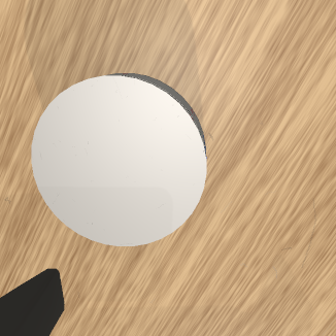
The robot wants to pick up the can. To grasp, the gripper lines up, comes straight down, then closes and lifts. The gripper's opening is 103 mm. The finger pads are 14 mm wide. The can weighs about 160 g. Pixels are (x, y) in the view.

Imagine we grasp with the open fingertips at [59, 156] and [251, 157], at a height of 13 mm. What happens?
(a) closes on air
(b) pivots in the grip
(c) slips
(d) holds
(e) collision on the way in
e
